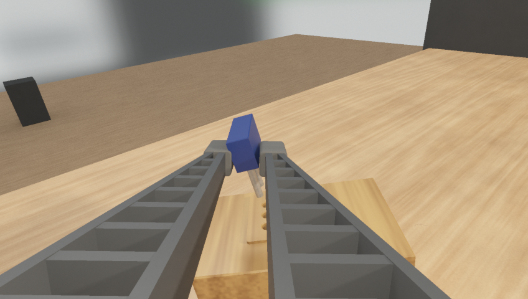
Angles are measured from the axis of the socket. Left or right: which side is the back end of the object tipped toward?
Left
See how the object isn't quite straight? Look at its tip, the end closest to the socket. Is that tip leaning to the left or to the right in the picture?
Right
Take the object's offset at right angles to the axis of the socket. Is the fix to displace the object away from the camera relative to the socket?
Yes
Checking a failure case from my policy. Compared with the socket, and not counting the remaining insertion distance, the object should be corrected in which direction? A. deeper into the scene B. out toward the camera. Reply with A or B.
A
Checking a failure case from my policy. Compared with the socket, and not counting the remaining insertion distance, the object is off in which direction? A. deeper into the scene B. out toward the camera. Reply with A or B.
B
